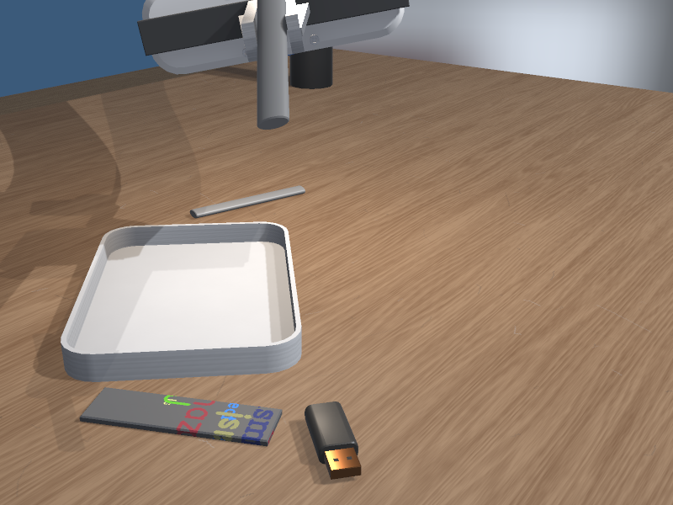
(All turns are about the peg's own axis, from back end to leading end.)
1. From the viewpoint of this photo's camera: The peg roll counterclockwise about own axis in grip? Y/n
Yes
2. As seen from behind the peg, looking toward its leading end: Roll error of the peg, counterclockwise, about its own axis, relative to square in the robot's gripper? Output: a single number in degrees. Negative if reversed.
-12
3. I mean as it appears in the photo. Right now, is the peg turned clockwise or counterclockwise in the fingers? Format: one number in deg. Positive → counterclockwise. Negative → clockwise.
12
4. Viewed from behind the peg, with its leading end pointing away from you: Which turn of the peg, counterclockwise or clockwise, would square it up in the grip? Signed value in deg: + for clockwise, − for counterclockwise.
-12
